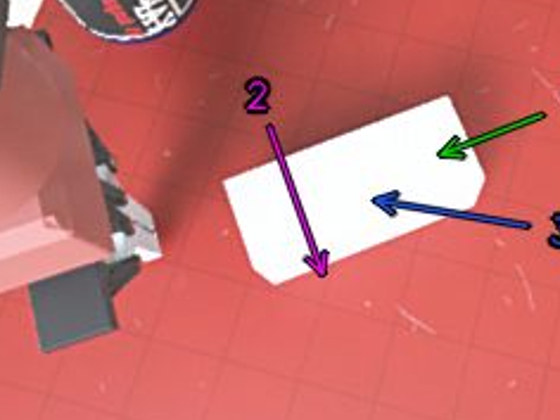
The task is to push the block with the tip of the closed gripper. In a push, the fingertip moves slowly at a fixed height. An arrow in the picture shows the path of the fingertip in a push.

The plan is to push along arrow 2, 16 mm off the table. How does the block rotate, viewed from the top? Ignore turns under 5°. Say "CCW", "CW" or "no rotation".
CCW
